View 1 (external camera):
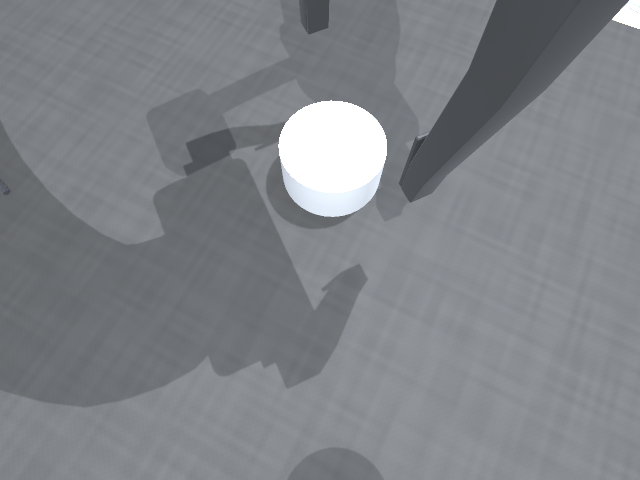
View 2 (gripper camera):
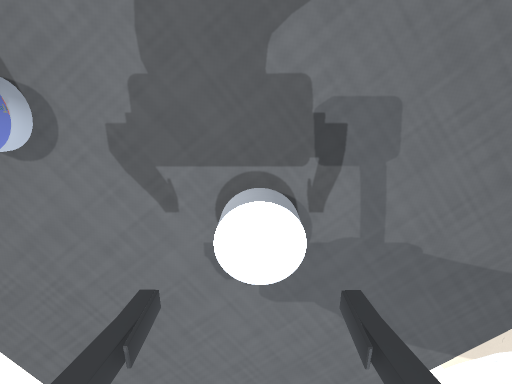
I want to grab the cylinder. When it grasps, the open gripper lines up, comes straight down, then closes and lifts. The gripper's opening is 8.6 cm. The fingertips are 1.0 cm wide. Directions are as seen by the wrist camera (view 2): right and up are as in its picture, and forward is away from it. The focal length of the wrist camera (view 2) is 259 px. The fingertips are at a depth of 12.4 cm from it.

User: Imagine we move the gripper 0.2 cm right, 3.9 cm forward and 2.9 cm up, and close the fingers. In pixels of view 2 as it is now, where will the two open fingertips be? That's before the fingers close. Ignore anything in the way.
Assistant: [186, 226] and [323, 226]

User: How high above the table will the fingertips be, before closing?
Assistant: 1.7 cm

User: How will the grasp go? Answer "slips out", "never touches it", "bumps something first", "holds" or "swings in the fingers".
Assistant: holds

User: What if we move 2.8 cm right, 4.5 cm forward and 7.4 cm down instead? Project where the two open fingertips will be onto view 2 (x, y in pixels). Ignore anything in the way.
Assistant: [229, 382] and [361, 383]

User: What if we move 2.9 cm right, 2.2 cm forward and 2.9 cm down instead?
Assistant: [225, 334] and [378, 335]

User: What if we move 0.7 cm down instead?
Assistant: [160, 312] and [340, 312]

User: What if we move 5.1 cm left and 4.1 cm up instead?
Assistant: [53, 212] and [232, 212]

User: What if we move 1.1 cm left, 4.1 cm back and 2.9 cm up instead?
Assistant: [77, 259] and [346, 260]

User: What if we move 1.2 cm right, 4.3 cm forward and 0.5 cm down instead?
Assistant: [203, 279] and [336, 279]

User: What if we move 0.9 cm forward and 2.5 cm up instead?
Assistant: [166, 243] and [334, 243]

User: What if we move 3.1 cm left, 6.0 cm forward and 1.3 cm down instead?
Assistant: [148, 282] and [269, 282]
